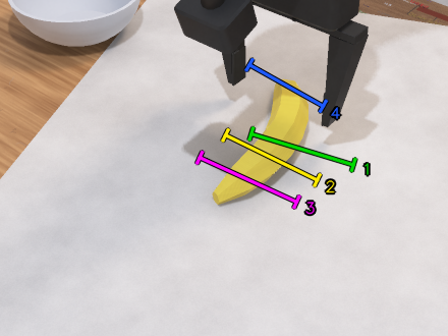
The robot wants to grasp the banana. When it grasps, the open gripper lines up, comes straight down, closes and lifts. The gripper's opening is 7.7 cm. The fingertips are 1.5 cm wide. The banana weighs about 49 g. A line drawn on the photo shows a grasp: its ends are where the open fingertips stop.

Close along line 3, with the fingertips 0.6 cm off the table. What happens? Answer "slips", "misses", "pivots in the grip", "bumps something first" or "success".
success
